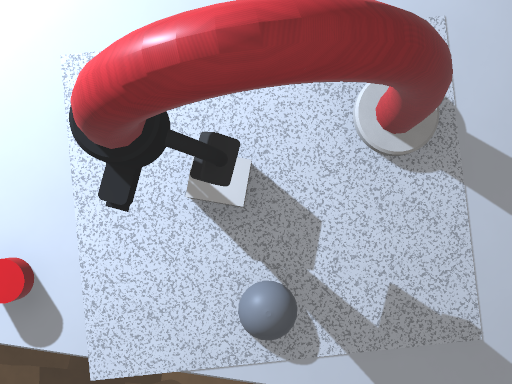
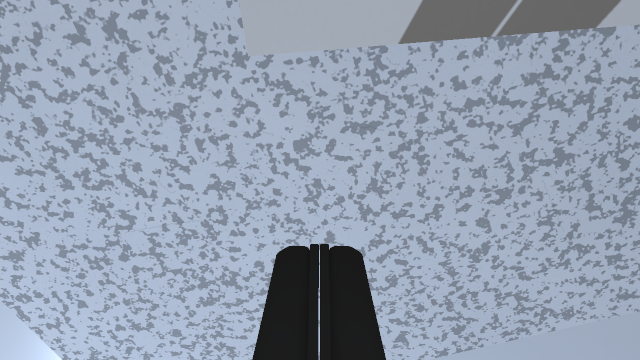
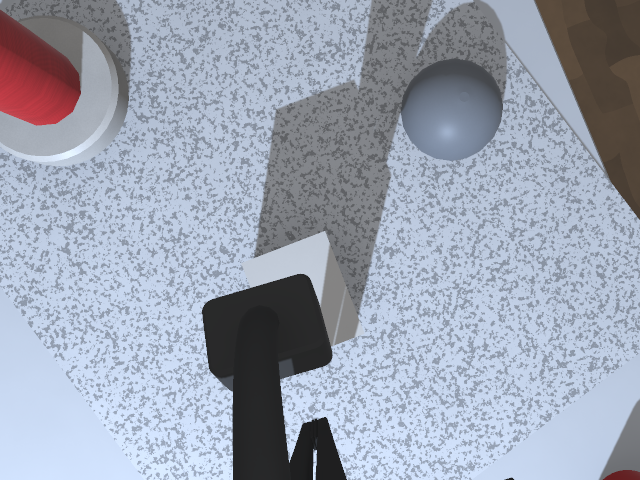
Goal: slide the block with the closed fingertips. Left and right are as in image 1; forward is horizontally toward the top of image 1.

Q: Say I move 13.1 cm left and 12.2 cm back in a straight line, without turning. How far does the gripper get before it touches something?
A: All the way
